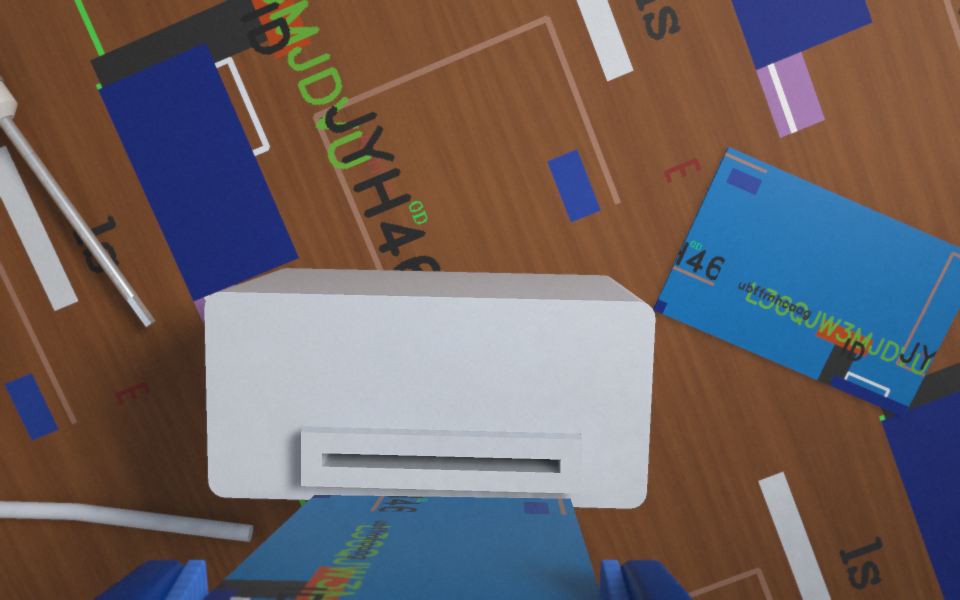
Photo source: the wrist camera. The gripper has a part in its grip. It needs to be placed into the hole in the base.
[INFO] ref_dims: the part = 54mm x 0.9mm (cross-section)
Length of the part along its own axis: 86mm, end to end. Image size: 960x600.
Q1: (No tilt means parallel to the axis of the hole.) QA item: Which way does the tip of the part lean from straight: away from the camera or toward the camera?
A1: The tip leans 8° away from the camera.
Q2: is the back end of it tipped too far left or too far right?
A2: left
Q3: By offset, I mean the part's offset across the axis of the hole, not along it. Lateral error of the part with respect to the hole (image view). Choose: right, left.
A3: Right
